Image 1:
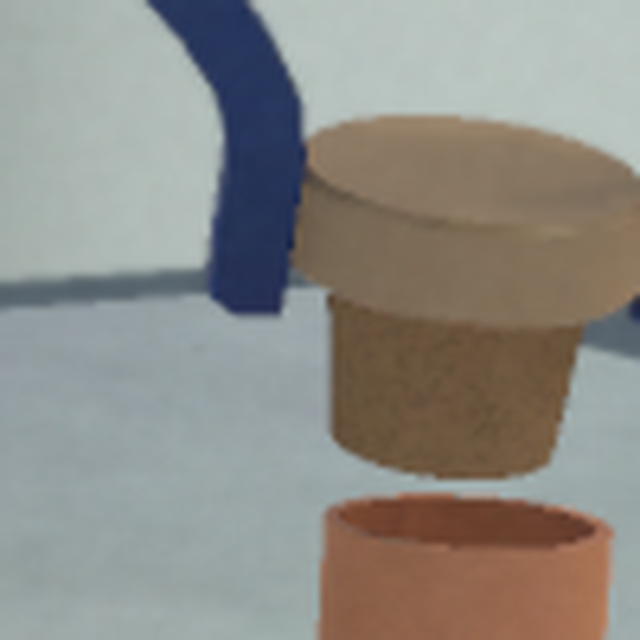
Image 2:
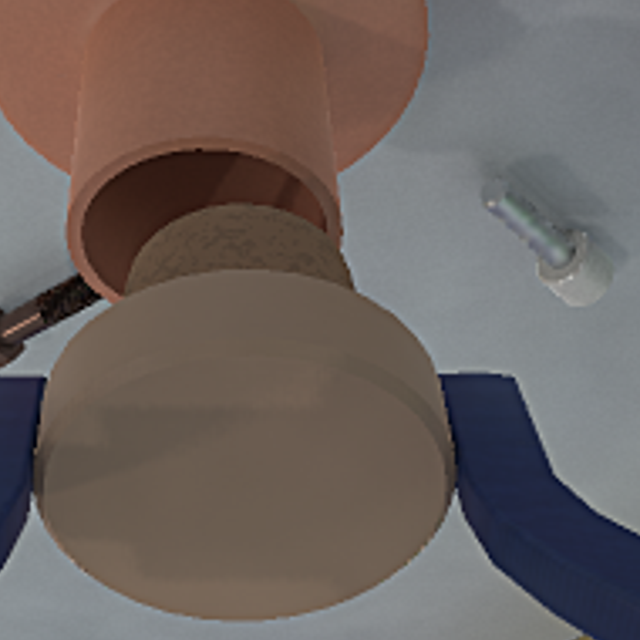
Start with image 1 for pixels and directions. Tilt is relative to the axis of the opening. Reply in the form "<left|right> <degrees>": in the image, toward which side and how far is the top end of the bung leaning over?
right 3
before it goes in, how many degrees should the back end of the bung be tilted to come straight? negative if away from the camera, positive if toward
-9°
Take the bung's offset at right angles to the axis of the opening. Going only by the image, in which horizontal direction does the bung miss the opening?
Leftward
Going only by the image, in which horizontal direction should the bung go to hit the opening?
Rightward
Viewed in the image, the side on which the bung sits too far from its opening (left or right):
Left
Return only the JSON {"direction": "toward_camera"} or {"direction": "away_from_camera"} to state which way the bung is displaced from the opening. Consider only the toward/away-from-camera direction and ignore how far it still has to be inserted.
{"direction": "toward_camera"}
